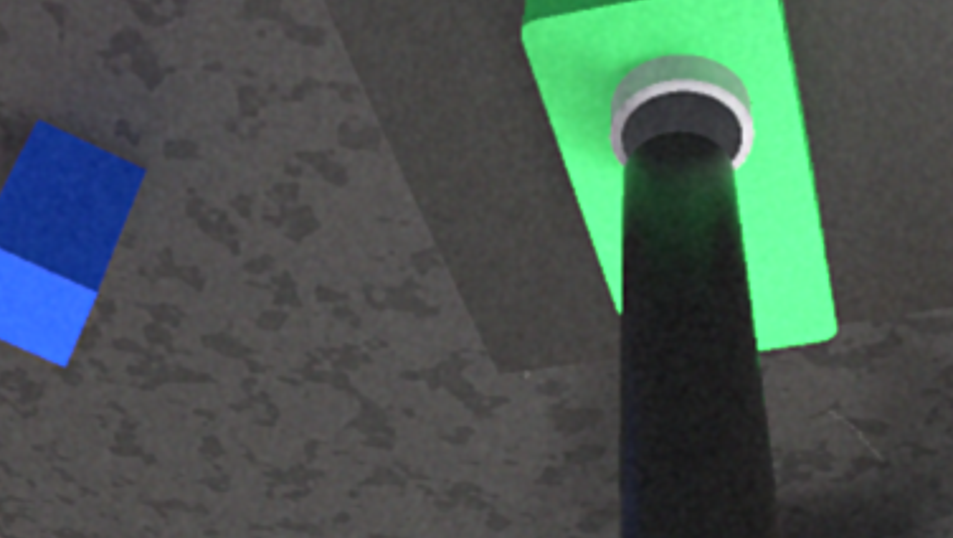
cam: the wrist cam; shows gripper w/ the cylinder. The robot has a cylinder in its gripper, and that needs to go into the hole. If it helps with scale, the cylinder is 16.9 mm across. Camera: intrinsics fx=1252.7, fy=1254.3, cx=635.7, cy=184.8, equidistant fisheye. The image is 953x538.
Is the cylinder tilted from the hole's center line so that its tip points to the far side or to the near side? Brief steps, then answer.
If it were straight, the cylinder would be seen about 42° from end-on
It's seen about 31° from end-on
Its tail end leans 42 - 31 = 11° to the near side, so its tip points to the far side
So: far side
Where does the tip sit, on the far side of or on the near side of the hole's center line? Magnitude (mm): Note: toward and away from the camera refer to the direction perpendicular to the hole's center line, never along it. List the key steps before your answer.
Tip at x=678, y=176, hole at x=682, y=138
Gap along the axis ≈ 1.5 mm
Pushed straight in, it lands at x=678, y=170
Its miss has a component of 31.5 px to the far side
Scale that way ≈ 5.09 px/mm
Offset = 31.5 / 5.09 = 6.2 mm
So: far side, 6.2 mm
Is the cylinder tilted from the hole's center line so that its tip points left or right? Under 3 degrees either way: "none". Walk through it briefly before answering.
Tip at x=678, y=176
50 mm back along its center line: x=692, y=401
If it were straight, that would be at x=686, y=454
The difference has a component of 6.8 px right
At about 8.44 px/mm, that's 6.8 / 8.44 = 0.8 mm
Its tail end leans asin(0.8 / 50) = 1° that way, so its tip points left
So: none
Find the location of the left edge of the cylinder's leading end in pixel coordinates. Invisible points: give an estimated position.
x=629, y=179
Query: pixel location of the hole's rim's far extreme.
x=683, y=183
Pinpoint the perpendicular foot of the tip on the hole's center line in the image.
x=682, y=145
